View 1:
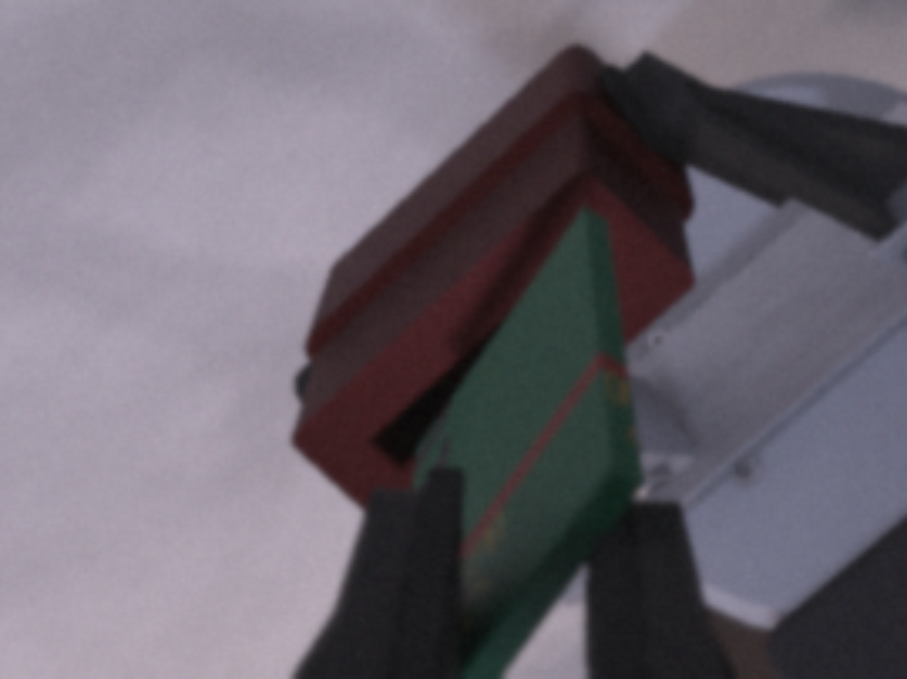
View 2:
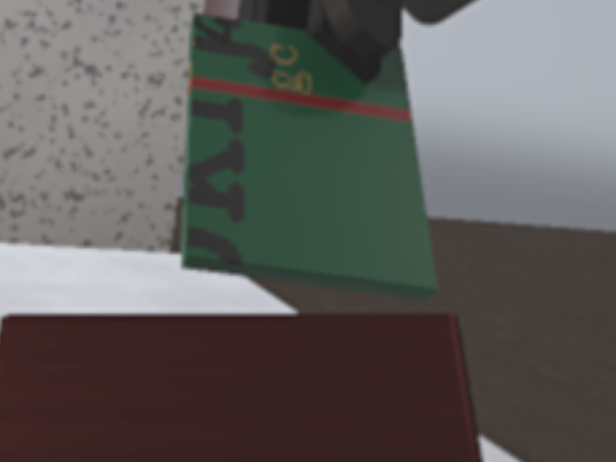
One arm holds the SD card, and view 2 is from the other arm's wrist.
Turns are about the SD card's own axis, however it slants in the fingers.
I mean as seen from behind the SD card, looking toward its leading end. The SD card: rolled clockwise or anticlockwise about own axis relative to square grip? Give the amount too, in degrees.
31° clockwise
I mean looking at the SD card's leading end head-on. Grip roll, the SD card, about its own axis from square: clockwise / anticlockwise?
anticlockwise
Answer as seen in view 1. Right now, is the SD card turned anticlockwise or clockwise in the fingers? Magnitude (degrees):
31° clockwise
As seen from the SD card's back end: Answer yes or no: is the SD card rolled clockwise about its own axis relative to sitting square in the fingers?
yes
